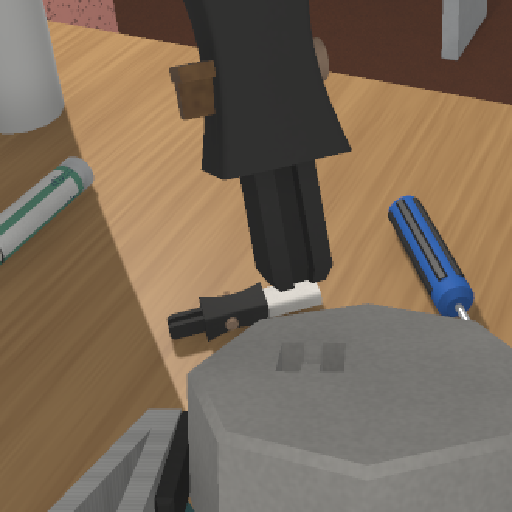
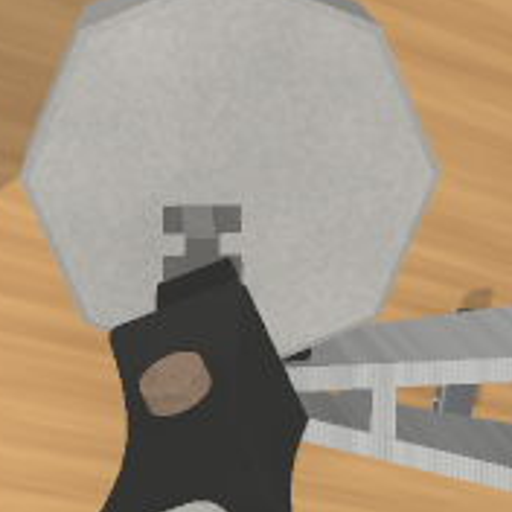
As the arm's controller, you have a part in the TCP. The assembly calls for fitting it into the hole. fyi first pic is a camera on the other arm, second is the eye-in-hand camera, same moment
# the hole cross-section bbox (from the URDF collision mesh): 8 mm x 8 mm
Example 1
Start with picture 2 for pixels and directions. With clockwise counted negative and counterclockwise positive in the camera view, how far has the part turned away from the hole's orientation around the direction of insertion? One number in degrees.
+23°
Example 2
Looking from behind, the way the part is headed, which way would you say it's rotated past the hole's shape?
Counterclockwise.
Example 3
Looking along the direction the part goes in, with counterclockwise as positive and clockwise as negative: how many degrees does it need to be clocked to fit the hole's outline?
-23°
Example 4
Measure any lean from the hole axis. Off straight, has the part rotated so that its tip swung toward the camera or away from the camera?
Toward the camera
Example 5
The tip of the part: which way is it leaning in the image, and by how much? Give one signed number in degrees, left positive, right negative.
-4°
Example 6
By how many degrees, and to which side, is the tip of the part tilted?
4° to the right
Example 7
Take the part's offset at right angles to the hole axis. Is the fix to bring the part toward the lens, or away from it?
Toward the lens, 1.9 mm.
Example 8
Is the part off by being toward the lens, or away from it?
Away from the lens, 1.9 mm.
